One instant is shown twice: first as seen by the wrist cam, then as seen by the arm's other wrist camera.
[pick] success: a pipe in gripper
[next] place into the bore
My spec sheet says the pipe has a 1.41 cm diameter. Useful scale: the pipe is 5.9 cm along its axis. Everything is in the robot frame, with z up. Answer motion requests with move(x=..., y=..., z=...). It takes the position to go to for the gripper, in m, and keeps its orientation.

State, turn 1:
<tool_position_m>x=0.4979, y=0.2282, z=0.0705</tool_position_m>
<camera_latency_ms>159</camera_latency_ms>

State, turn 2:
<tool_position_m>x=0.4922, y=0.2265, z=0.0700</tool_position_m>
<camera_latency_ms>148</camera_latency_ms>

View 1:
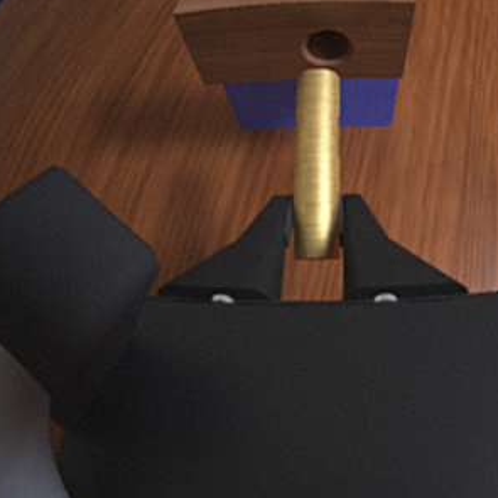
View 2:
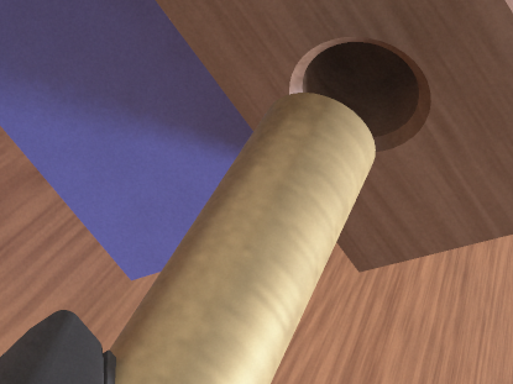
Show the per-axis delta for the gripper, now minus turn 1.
x=-0.0057, y=-0.0017, z=-0.0005
